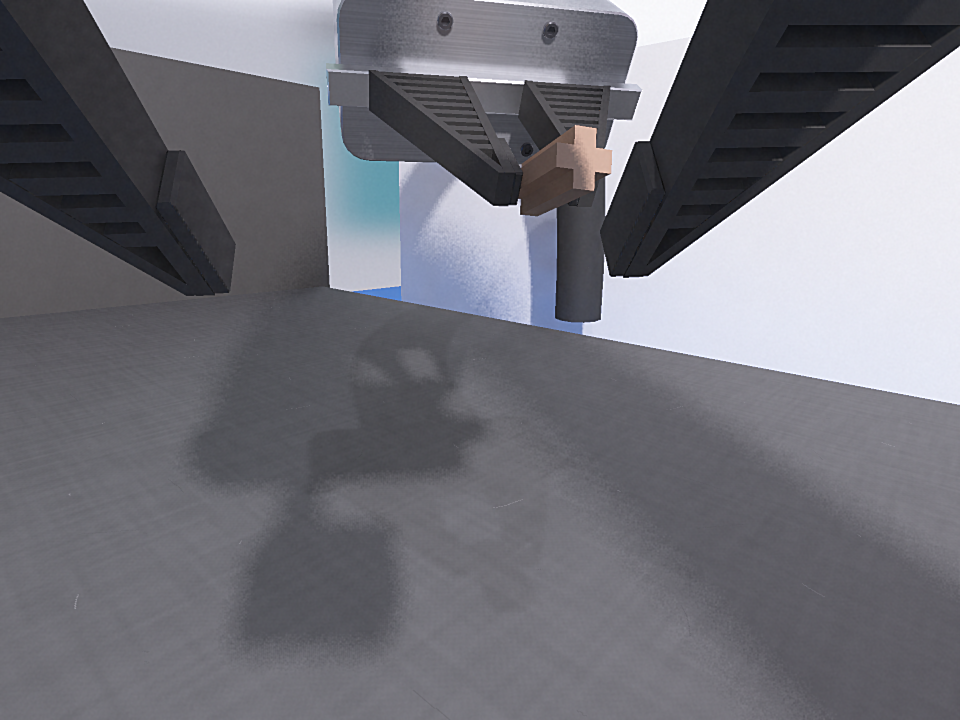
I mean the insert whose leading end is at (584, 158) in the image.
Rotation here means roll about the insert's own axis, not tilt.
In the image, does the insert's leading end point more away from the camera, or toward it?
Toward
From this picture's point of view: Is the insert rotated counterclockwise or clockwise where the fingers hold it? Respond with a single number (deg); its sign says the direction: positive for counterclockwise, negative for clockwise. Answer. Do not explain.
-4
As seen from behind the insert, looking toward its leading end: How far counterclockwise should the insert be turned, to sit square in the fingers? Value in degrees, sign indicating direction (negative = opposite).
-4
